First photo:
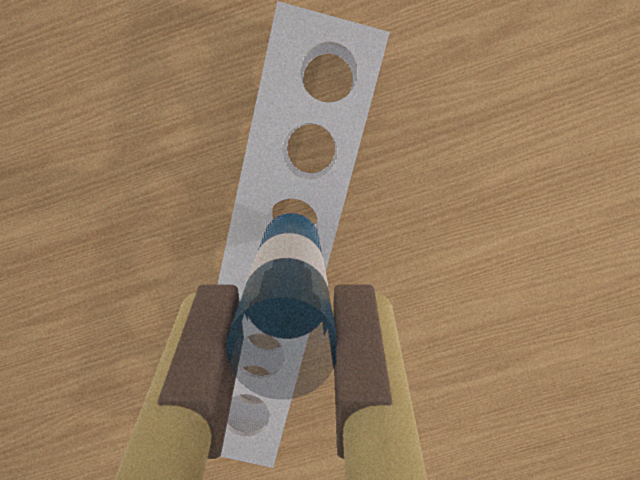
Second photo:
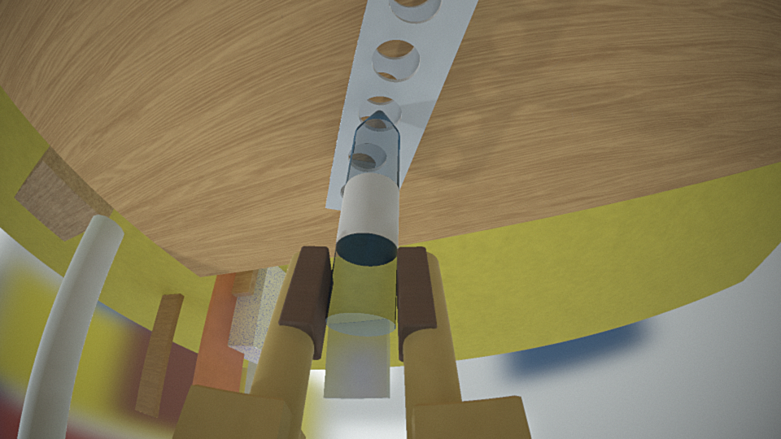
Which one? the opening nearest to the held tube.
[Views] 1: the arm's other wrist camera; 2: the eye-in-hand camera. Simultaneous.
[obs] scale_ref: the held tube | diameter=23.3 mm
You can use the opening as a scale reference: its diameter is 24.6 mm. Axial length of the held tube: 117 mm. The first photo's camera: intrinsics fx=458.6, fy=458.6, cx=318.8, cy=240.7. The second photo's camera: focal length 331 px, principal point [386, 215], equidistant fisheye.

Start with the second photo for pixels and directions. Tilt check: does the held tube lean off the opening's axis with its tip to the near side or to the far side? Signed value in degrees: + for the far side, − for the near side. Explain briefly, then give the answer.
If it were straight, the held tube would be seen about 34° from end-on
It's seen about 34° from end-on
Its rear end leans 34 - 34 = 0°
So: 0

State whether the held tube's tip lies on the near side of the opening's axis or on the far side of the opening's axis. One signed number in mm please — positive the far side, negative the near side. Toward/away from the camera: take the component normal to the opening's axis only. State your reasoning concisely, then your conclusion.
The second photo: tip at [379, 114], opening at [380, 114]
The first photo: tip at [292, 229], opening at [291, 224]
Let g be the gap along the axis, d the offset away from the second photo's camera, and s the offset to the right in the second photo
s ≈ -0.3 mm
In the second photo it looks 0.0 mm out along the axis: 0.56 g + 0.83 d = 0.0
In the first photo it looks 2.1 mm out along the axis: 0.21 g - 0.95 d + 0.24 s = 2.1
Solving: g = 2.6 mm, d = -1.7 mm
So: -1.7

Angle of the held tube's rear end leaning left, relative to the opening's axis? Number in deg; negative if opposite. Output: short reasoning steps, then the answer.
Tip at [379, 114]
50 mm back along its center line: [373, 178]
If it were straight, that would be at [377, 178]
The difference has a component of 4.5 px left
At about 2.26 px/mm, that's 4.5 / 2.26 = 2.0 mm
Its rear end leans asin(2.0 / 50) = 2° that way, so its tip points right
So: +2

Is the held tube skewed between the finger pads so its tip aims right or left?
Right
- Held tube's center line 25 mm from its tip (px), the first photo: [291, 243]
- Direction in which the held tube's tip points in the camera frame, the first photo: [-0.04, -0.24, 0.97]
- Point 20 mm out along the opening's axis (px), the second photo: [379, 136]
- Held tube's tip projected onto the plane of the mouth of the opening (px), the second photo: [379, 112]
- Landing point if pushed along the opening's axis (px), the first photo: [292, 228]

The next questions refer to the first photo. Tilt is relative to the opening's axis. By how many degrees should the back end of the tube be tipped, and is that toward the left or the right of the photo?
2°, toward the left.

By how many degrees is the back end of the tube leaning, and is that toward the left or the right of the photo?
2°, toward the right.
